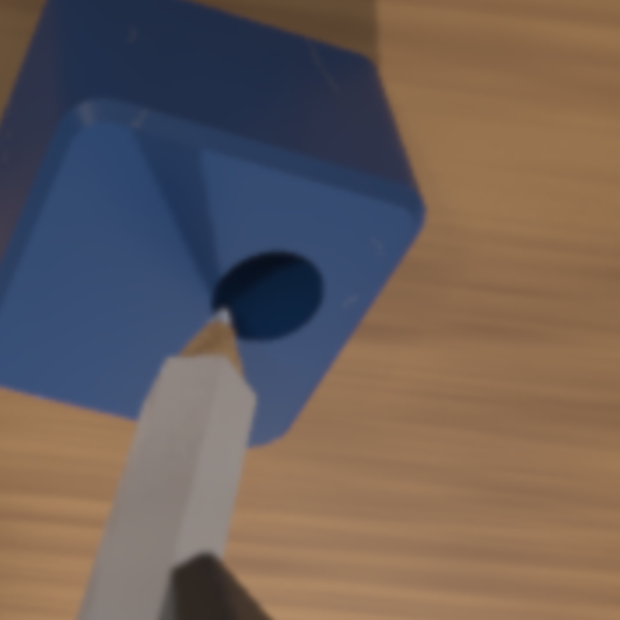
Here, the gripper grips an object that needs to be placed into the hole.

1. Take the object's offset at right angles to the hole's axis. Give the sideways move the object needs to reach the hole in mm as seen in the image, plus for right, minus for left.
+4.8 mm
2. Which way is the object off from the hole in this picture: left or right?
left
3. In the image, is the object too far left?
Yes
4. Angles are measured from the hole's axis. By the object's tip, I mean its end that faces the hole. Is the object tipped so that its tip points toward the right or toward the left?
Its tip points toward the right.
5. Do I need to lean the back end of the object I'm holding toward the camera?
No.
